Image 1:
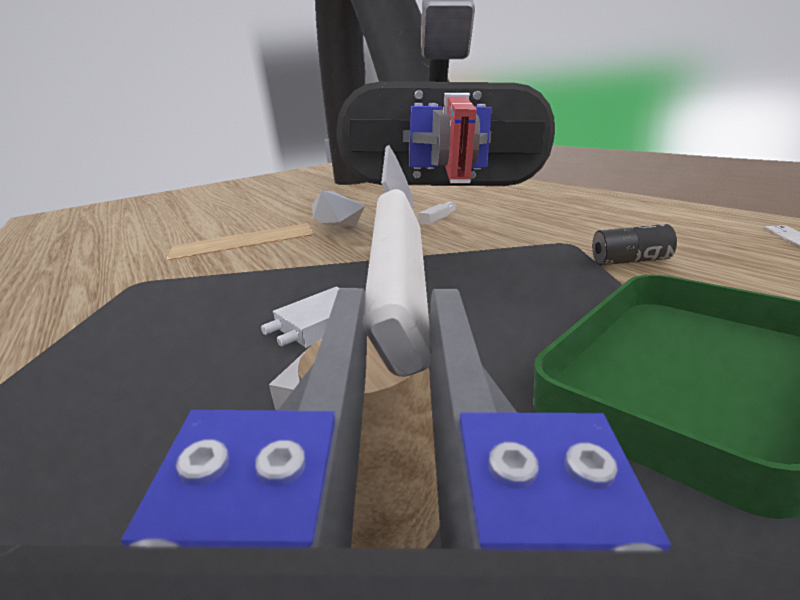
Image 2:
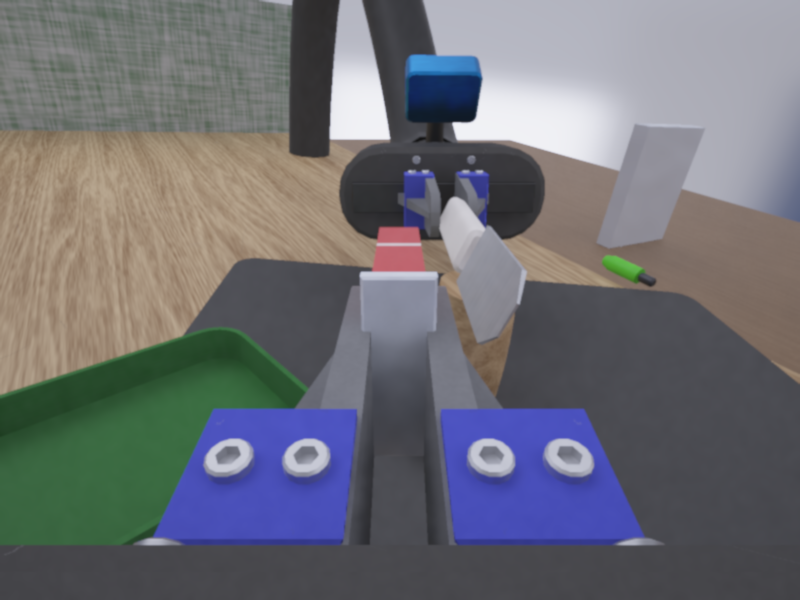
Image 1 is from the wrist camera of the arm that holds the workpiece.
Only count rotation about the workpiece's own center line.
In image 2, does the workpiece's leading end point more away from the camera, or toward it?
toward
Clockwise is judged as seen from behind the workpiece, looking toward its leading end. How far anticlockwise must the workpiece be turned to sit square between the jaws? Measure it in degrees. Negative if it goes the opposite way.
-25
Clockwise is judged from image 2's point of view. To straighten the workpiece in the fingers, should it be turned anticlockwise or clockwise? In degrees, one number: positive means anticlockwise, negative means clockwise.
+25
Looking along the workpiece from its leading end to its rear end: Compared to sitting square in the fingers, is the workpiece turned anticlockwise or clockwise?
clockwise
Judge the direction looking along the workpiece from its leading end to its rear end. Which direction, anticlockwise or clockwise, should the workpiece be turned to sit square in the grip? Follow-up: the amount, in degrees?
25° anticlockwise
